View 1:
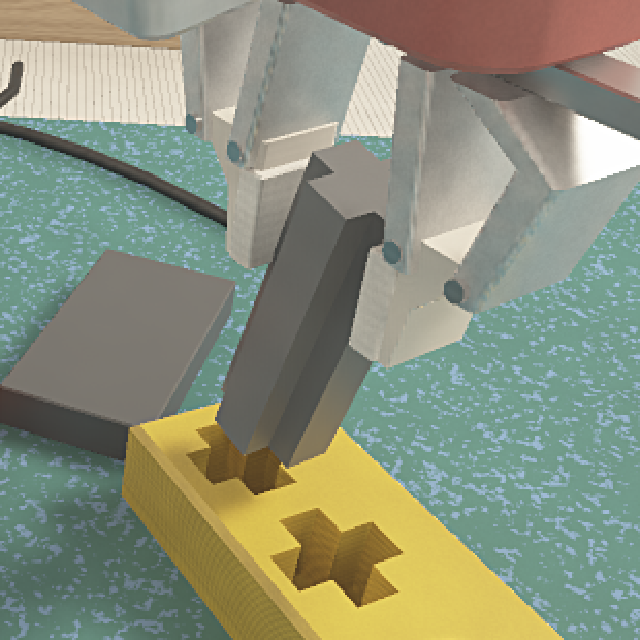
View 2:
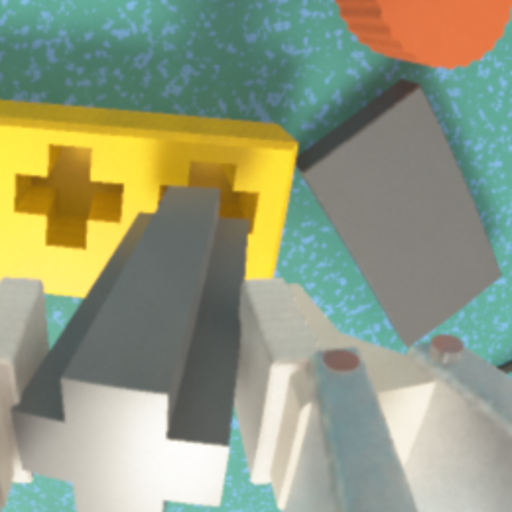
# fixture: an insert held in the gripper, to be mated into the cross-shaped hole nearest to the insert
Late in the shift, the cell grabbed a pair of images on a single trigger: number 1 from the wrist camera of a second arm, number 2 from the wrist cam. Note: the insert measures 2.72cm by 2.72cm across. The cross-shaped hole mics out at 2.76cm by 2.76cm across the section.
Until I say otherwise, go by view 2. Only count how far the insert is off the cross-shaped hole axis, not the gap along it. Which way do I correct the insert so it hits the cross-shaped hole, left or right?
right
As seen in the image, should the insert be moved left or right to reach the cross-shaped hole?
Right
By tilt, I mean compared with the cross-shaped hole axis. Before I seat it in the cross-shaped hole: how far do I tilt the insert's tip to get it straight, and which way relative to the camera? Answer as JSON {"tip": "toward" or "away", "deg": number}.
{"tip": "toward", "deg": 4}
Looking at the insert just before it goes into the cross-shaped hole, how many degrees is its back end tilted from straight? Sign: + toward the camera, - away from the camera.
+4°
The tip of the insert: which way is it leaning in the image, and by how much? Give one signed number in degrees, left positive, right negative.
-11°
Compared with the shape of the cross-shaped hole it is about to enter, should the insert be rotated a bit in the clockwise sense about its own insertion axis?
Yes
